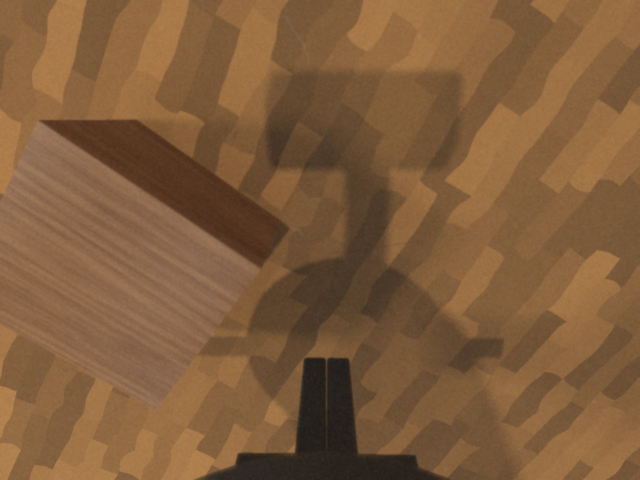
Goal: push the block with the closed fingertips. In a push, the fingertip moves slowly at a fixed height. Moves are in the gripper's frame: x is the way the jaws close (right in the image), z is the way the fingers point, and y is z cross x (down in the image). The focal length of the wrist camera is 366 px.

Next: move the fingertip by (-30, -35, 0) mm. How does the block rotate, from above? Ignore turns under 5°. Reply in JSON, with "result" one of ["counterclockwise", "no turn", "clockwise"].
{"result": "counterclockwise"}

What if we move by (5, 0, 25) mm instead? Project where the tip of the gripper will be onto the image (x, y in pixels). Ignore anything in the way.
(339, 342)

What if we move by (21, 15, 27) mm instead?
(382, 372)

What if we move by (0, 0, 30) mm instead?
(326, 334)

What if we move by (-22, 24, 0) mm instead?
(258, 452)
